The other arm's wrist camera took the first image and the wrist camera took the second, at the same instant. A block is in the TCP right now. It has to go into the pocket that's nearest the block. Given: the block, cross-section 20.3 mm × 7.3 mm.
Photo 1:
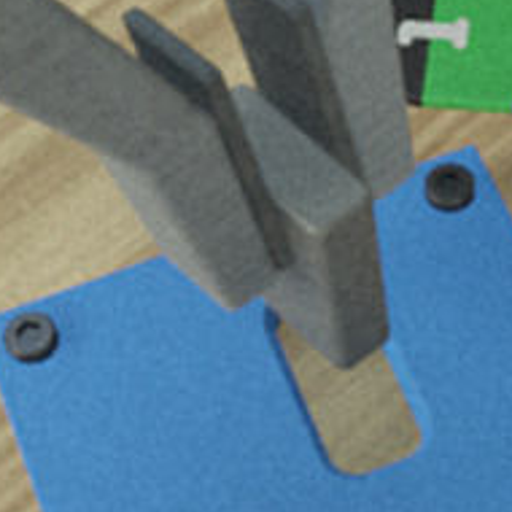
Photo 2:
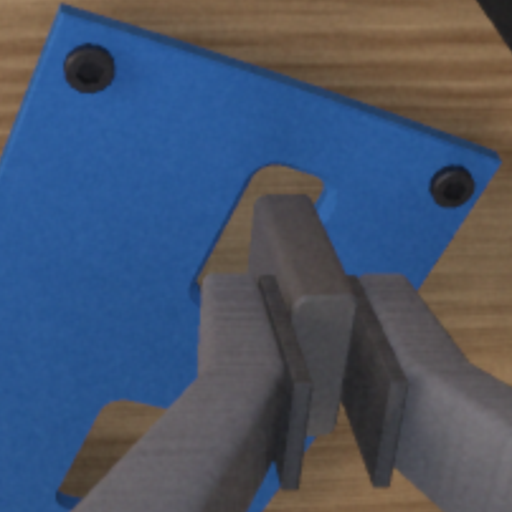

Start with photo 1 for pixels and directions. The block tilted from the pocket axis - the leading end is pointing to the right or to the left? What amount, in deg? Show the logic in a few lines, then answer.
Leading end at (309, 301)
20 mm back along its center line: (282, 170)
If it were straight, that would be at (286, 184)
The difference has a component of 2.1 px to the left
At about 10.56 px/mm, that's 2.1 / 10.56 = 0.2 mm
Its back end leans asin(0.2 / 20) = 1° that way, so its leading end points to the right
Answer: right, 1 deg

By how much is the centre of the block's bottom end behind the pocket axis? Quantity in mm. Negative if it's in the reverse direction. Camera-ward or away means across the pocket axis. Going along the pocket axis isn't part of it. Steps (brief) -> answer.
Photo 1: leading end at (309, 301), pocket at (346, 373)
Photo 2: leading end at (275, 261), pocket at (261, 245)
Let g be the gap along the axis, d the offset away from photo 1's camera, and s the offset to the right in photo 1
s ≈ -2.6 mm
In photo 1 it looks 8.1 mm out along the axis: 0.51 g + 0.86 d + 0.01 s = 8.1
In photo 2 it looks 2.5 mm out along the axis: 0.63 g - 0.51 d + 0.59 s = 2.5
Solving: g = 9.5 mm, d = 3.8 mm
Answer: 3.8

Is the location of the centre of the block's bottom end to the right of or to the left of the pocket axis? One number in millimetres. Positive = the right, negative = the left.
-2.6

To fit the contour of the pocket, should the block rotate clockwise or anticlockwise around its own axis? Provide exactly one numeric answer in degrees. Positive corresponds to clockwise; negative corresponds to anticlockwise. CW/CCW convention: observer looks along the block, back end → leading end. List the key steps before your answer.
Across its leading end, its midline runs from (286, 318) to (332, 284)
Matched to the pocket, that would run from (281, 311) to (337, 291)
So it's rolled about 20° anticlockwise
Answer: 20

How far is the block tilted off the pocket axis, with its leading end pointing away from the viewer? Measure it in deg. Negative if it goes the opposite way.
-5

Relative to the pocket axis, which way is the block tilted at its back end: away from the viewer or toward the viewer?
away
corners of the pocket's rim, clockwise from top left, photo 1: (265, 305), (353, 273), (431, 443), (340, 477)
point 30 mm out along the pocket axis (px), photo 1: (319, 210)
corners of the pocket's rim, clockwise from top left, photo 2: (263, 164), (336, 187), (259, 317), (190, 299)
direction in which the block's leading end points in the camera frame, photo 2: [-0.06, -0.58, 0.82]
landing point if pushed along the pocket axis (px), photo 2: (263, 217)
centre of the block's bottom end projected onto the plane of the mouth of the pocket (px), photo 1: (318, 348)

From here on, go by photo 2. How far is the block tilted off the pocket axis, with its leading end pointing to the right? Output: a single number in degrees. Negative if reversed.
-4

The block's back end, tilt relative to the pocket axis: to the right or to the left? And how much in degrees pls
right, 4 deg

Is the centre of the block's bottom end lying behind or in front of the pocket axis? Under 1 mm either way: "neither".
in front
